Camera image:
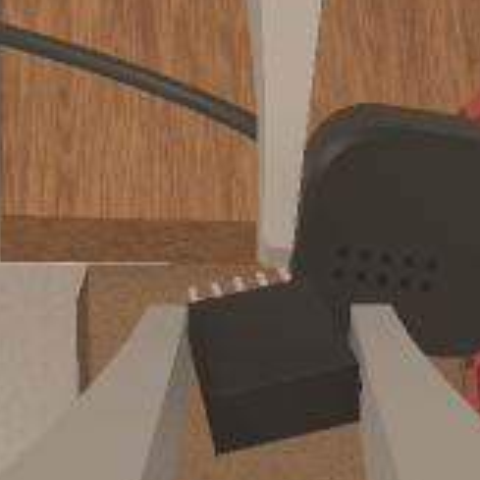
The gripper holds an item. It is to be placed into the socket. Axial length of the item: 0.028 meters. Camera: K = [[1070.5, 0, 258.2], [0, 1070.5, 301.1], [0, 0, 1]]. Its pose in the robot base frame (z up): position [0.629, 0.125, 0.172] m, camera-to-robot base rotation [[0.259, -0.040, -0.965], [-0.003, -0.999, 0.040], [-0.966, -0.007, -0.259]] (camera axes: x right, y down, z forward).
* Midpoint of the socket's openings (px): (385, 270)
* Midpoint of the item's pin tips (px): (239, 291)
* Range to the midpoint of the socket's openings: 12.2 cm
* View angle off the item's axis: 23°
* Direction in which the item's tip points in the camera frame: [-0.16, -0.37, 0.91]
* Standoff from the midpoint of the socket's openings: 3.4 mm
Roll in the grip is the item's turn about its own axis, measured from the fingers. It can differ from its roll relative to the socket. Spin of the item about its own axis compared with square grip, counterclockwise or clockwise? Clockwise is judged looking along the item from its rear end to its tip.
Counterclockwise
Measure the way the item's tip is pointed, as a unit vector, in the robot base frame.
[-0.91, 0.41, -0.08]
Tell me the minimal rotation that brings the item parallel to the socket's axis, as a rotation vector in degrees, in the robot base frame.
[-4, -9, 1]
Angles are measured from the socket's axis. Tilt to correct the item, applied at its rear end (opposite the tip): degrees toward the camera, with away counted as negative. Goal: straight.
3°
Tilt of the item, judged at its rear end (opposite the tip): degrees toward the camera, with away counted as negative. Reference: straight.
-3°
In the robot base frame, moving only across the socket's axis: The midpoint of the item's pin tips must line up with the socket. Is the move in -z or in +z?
-z
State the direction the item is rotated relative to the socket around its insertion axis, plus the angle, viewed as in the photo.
counterclockwise, 19°
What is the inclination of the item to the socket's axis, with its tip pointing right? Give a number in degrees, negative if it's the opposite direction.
-10
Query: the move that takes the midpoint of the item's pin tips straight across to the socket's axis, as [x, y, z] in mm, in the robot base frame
[4.9, 1.1, -15.8]
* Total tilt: 10°
